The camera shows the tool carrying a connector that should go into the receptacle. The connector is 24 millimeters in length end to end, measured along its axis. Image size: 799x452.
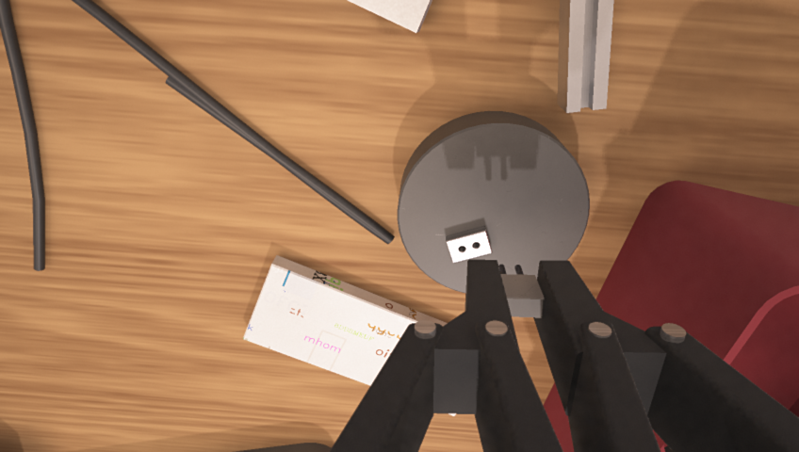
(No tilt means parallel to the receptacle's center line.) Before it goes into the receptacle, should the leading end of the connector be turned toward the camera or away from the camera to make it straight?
toward

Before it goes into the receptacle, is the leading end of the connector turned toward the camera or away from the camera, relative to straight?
away

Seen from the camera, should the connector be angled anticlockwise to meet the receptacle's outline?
Yes

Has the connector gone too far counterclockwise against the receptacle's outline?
No

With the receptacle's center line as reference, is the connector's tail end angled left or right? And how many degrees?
0°

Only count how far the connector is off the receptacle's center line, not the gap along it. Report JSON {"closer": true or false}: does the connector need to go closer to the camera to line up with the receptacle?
{"closer": false}

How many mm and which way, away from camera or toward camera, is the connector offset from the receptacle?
1.3 mm toward the camera.

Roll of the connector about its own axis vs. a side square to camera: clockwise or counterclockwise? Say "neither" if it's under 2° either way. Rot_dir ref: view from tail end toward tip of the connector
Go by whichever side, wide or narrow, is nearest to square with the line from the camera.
clockwise

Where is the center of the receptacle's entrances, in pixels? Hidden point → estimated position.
x=469, y=247

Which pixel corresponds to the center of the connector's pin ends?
x=509, y=267

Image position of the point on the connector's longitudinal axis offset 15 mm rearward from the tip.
x=516, y=291

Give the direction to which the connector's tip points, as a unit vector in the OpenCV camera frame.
[0.07, -0.38, 0.92]

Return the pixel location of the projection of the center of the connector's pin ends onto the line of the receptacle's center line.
x=474, y=277

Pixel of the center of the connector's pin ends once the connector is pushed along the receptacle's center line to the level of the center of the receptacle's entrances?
x=500, y=237
